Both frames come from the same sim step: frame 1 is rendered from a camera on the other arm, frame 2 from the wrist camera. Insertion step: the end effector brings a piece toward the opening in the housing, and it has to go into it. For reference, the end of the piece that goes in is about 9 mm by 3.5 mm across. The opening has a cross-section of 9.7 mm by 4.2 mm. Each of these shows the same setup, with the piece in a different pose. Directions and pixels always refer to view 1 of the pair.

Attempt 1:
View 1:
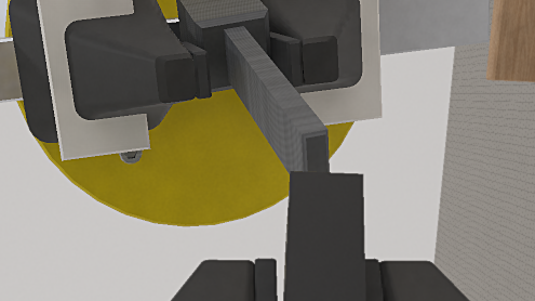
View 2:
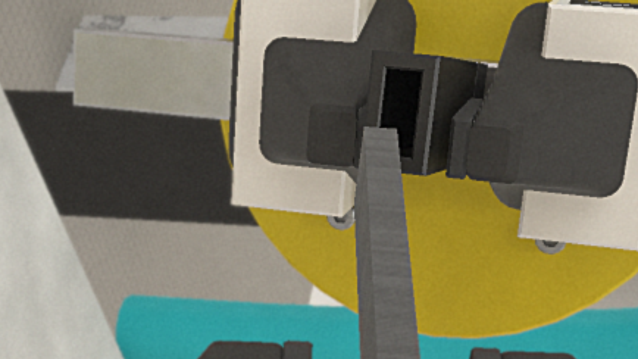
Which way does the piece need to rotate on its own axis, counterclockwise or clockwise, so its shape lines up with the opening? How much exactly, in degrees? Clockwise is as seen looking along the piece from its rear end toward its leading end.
counterclockwise, 3°
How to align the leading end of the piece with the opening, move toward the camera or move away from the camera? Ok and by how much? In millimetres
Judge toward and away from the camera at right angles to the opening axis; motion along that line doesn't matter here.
toward, 5.2 mm
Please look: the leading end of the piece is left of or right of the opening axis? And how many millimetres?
left, 0.7 mm
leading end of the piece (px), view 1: (317, 166)
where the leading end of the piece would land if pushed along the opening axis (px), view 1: (316, 236)

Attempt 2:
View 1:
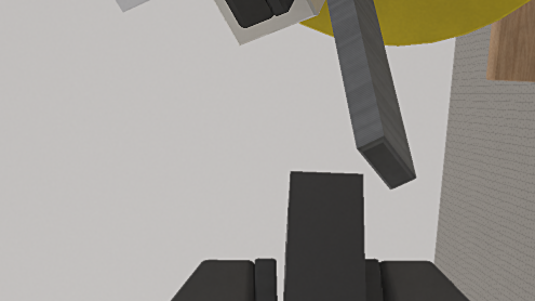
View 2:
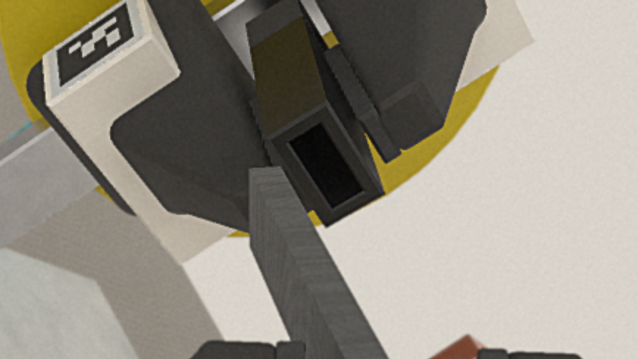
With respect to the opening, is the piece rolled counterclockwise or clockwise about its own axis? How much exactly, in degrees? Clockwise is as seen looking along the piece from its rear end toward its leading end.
clockwise, 33°
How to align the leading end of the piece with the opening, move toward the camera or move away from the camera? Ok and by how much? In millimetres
away, 1.4 mm
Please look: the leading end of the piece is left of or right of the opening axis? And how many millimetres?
right, 7.5 mm
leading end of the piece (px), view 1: (387, 166)
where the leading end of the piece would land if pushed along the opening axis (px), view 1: (389, 199)

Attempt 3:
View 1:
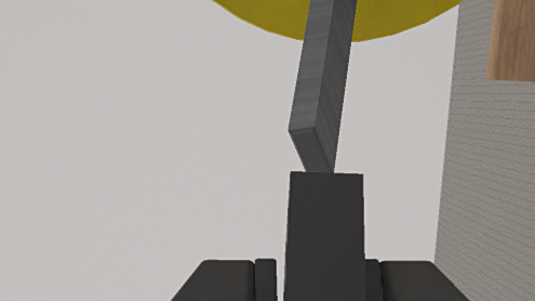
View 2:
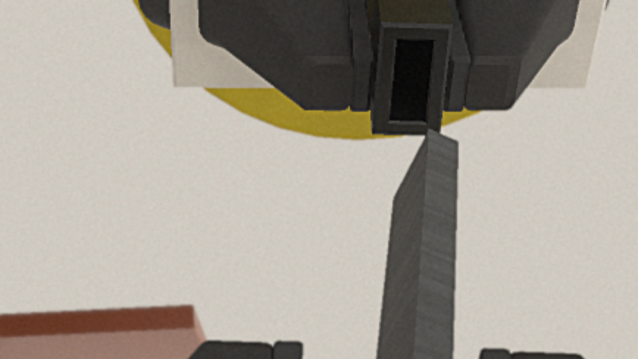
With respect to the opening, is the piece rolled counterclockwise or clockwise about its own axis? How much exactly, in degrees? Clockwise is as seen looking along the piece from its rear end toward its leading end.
clockwise, 20°
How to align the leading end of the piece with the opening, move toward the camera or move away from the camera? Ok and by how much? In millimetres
toward, 4.3 mm
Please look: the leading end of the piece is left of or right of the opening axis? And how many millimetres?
left, 1.5 mm
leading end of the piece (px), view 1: (310, 155)
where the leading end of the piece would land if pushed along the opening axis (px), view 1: (309, 231)

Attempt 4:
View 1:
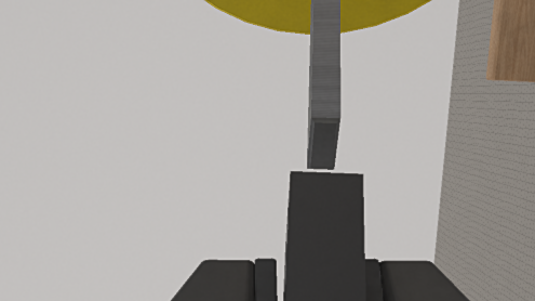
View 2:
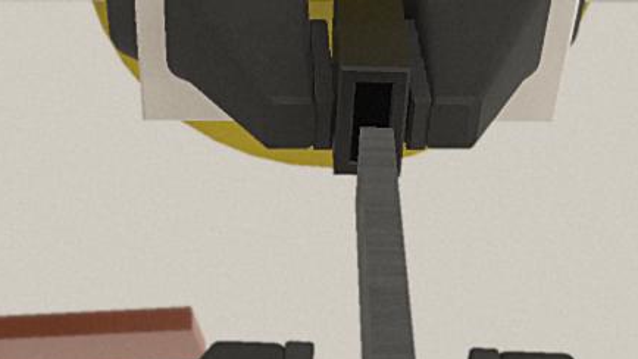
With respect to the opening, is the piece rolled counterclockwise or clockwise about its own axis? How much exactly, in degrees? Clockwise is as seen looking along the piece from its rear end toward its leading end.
0°
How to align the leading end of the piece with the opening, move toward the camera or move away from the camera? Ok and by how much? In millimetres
0.0 mm
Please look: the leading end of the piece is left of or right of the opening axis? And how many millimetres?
0.0 mm
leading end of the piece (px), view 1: (323, 147)
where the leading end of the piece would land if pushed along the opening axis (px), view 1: (322, 208)

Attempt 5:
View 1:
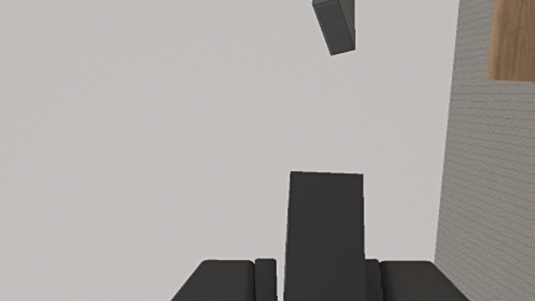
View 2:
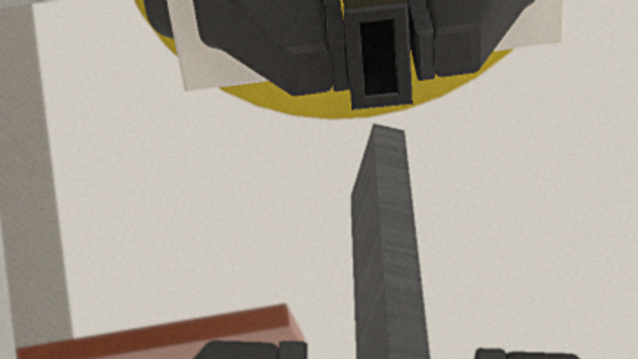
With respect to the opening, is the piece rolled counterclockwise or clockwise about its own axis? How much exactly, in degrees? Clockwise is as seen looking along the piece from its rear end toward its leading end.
clockwise, 20°
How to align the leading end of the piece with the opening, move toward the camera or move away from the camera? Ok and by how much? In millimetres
away, 1.1 mm
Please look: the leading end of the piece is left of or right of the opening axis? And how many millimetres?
right, 1.3 mm
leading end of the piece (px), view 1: (334, 30)
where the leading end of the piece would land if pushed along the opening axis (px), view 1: (333, 202)
